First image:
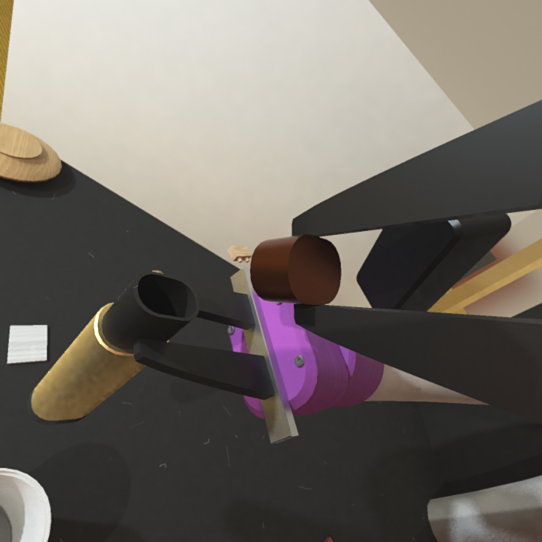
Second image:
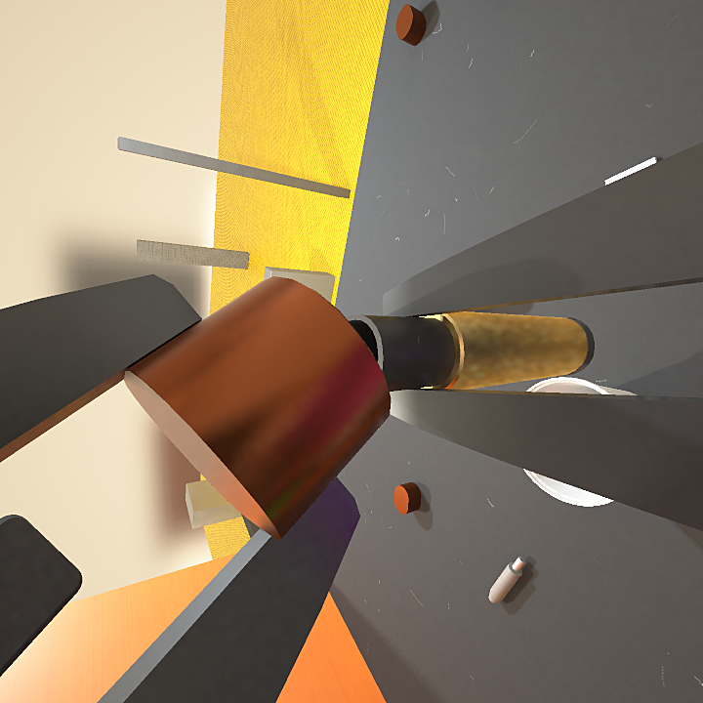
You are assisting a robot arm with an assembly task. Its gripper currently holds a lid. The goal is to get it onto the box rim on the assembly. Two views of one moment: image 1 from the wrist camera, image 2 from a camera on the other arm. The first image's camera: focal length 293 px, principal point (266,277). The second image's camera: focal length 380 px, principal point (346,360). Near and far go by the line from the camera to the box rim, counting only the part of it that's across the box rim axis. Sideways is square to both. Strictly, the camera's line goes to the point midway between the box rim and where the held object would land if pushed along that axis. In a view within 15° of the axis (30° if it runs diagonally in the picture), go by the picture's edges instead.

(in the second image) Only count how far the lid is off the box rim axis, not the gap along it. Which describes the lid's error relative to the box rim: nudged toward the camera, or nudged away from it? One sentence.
It's nudged toward the camera.
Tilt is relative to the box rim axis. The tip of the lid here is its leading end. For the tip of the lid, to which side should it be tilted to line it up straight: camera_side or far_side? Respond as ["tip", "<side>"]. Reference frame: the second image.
["tip", "far_side"]
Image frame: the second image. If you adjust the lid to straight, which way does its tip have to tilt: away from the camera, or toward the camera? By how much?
Away from the camera, 2 degrees
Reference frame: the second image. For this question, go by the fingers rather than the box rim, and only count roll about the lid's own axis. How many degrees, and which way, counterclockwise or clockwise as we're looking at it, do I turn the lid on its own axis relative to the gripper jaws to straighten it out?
6 degrees counterclockwise
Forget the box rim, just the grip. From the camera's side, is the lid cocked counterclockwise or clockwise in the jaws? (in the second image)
clockwise
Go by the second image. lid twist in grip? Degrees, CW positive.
+6°
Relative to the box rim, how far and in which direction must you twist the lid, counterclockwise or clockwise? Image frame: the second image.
Twist it 9° clockwise.
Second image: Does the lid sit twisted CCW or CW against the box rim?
It sits twisted 9° CCW.
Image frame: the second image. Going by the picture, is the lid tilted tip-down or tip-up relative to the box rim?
tip-up
